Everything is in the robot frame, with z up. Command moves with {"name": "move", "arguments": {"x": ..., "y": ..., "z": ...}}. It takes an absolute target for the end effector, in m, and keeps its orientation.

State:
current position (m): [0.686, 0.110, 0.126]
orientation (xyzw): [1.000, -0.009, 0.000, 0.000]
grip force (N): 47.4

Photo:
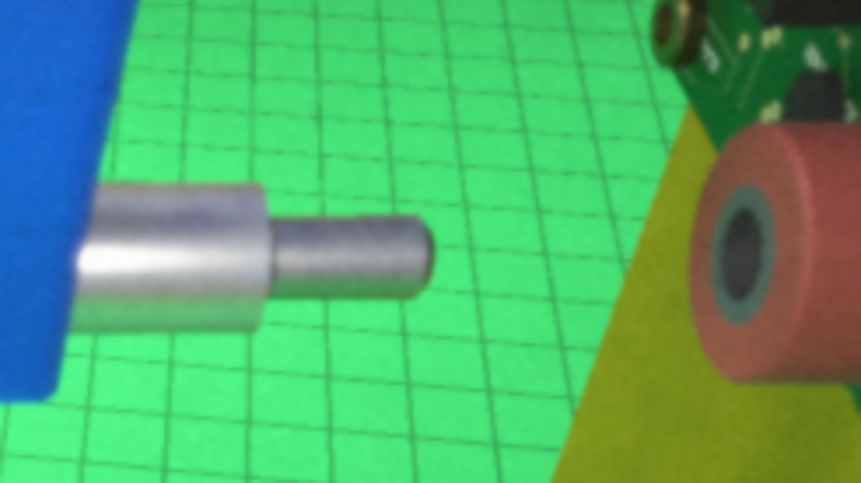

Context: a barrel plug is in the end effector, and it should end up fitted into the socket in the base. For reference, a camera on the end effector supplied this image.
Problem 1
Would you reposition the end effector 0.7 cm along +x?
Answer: {"name": "move", "arguments": {"x": 0.693, "y": 0.110, "z": 0.126}}
